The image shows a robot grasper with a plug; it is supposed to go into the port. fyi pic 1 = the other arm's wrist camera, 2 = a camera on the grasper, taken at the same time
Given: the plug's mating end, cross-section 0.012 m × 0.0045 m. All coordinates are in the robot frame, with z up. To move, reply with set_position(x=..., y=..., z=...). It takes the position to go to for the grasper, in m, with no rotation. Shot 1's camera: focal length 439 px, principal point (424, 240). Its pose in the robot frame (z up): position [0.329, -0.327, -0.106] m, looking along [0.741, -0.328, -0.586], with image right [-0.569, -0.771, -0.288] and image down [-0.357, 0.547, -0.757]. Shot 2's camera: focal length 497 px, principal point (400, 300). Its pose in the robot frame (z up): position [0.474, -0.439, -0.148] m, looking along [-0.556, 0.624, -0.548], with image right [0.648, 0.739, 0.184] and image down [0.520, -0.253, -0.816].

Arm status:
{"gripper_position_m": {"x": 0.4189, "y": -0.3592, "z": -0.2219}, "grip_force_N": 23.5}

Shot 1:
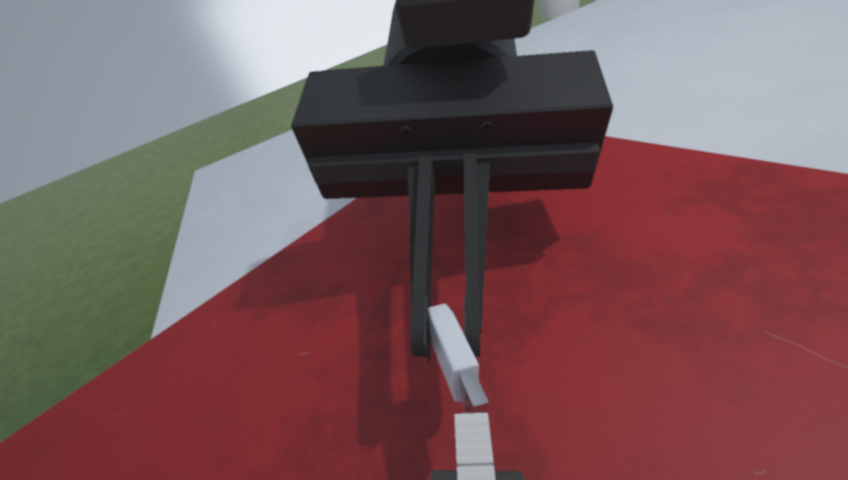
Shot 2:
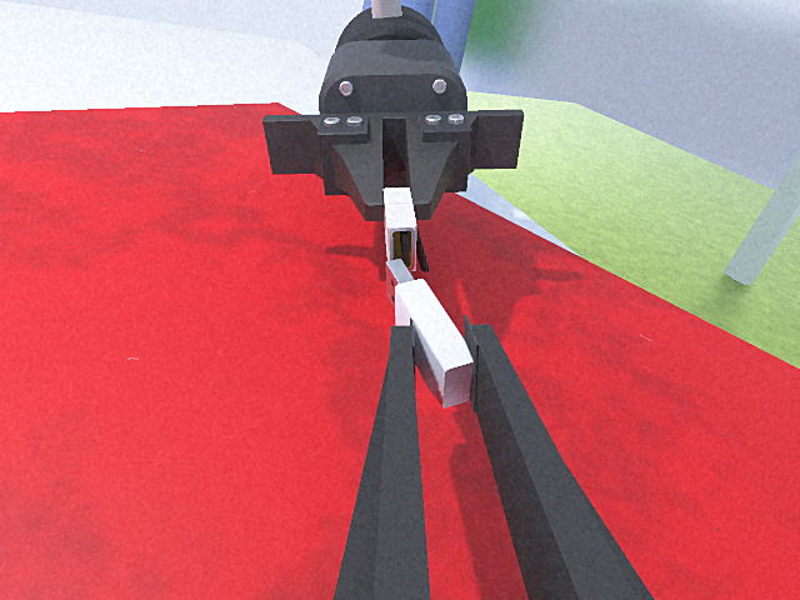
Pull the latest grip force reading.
23.5 N
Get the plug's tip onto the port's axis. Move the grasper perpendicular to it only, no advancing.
set_position(x=0.4204, y=-0.3577, z=-0.2171)
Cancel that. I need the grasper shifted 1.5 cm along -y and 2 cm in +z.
set_position(x=0.4189, y=-0.3742, z=-0.2019)
